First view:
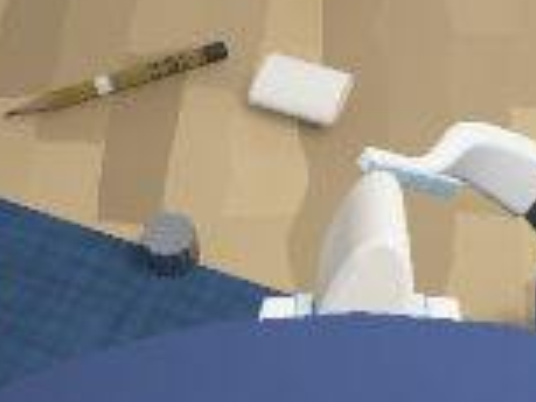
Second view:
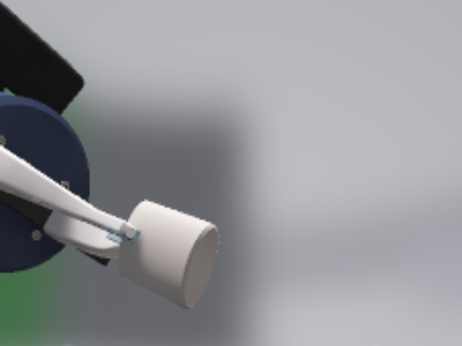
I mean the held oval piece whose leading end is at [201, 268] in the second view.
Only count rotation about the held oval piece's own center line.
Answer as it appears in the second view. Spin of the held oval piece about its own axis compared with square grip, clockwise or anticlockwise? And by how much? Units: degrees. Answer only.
Anticlockwise, 16°

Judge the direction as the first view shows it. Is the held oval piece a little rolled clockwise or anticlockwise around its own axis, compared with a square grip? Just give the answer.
Clockwise

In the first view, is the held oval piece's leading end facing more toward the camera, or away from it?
Away
